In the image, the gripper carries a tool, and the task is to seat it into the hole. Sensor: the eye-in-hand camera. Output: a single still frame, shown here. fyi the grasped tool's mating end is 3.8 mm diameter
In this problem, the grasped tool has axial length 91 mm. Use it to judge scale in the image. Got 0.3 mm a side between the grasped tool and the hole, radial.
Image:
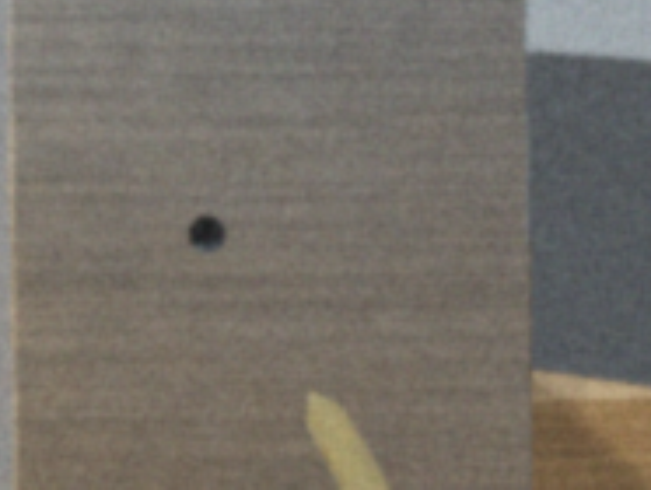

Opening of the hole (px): (207, 234)
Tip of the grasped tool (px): (312, 393)
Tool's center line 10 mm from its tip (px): (340, 443)
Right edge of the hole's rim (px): (226, 234)
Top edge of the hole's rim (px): (207, 215)
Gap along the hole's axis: 31.2 mm
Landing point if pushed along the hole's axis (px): (208, 269)

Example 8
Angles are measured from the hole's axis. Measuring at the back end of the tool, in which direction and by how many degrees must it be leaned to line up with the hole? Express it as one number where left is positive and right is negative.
-8°

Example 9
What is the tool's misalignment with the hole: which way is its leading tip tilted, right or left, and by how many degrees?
Right, 8 degrees

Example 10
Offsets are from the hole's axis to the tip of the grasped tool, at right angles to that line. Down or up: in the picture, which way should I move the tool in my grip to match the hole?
up

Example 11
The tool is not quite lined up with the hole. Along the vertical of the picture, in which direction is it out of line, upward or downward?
Downward
